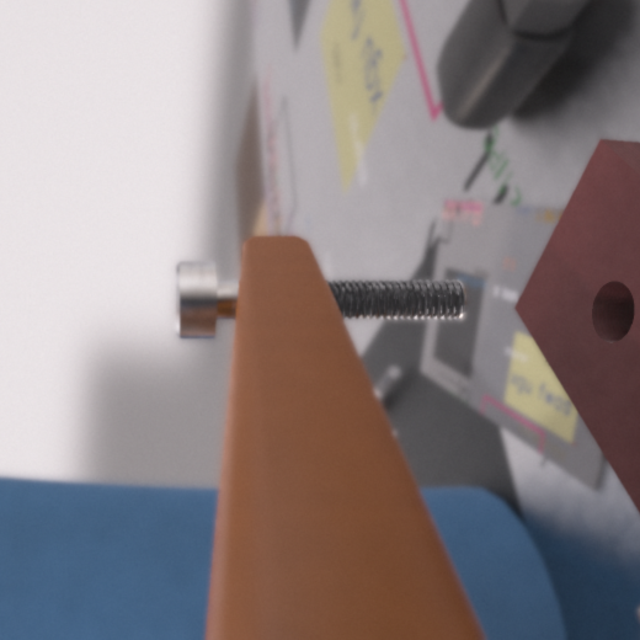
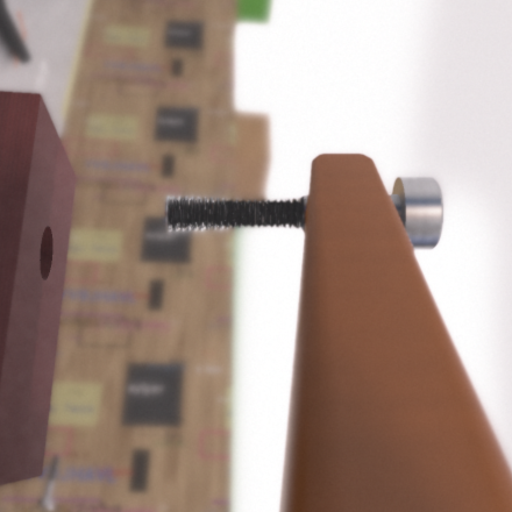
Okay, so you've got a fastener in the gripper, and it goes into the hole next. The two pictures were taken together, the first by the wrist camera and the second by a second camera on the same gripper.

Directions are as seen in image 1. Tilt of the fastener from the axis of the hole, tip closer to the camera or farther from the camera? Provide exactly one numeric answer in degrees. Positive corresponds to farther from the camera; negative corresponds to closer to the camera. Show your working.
If it were straight, the fastener would be seen about 64° from end-on
It's seen about 68° from end-on
Its tail end leans 68 - 64 = 4° farther from the camera, so its tip points closer to the camera
Answer: -4
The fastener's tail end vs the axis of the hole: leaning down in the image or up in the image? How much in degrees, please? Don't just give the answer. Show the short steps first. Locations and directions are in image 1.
Tip at (459, 299)
20 mm back along its center line: (249, 299)
If it were straight, that would be at (252, 286)
The difference has a component of 13.3 px down in the image
At about 10.6 px/mm, that's 13.3 / 10.6 = 1.3 mm
Its tail end leans asin(1.3 / 20) = 4° that way, so its tip points up in the image
Answer: down, 4°
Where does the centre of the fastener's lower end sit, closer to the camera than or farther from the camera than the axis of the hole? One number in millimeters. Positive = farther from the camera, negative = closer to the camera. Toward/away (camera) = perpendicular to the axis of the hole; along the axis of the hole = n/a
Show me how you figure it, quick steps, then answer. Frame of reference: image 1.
Image 1: tip at (459, 299), hole at (612, 311)
Image 2: tip at (166, 213), hole at (46, 253)
Let g be the gap along the axis, d the offset away from image 1's camera, and s the offset downward in image 1
s ≈ -0.2 mm
In image 1 it looks 12.5 mm out along the axis: 0.81 g + 0.59 d = 12.5
In image 2 it looks -4.5 mm across the axis (down is positive): -0.93 d + 0.38 s = -4.5
Solving: g = 12.0 mm, d = 4.8 mm
Answer: 4.8
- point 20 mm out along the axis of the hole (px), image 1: (396, 298)
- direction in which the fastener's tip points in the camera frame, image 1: [1.00, 0.00, 0.00]
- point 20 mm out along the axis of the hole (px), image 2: (243, 261)
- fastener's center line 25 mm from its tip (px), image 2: (414, 213)
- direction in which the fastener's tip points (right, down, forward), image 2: [-1.00, 0.00, 0.00]
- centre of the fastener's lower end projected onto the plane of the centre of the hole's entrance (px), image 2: (45, 207)
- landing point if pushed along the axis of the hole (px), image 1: (578, 307)
